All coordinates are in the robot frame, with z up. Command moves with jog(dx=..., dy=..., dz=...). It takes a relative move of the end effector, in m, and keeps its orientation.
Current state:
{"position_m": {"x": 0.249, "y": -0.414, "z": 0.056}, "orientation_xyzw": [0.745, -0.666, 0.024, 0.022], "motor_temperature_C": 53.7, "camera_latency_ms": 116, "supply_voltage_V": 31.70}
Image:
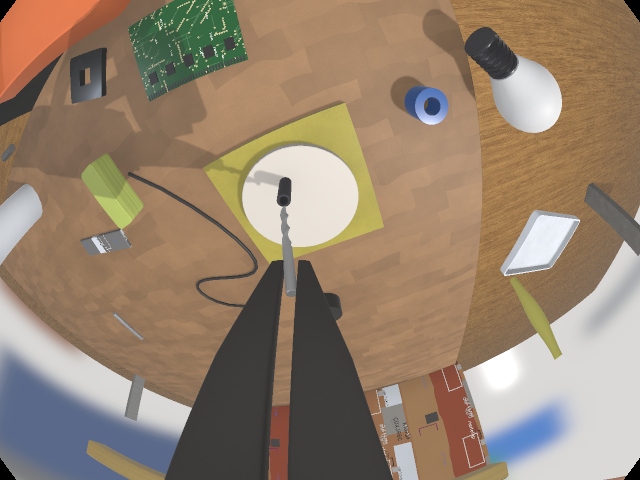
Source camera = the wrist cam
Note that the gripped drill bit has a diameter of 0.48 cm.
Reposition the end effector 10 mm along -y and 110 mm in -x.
jog(dx=-0.110, dy=-0.010, dz=0.000)
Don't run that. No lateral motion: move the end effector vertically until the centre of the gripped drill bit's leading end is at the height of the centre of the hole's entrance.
jog(dx=0.000, dy=0.000, dz=-0.002)
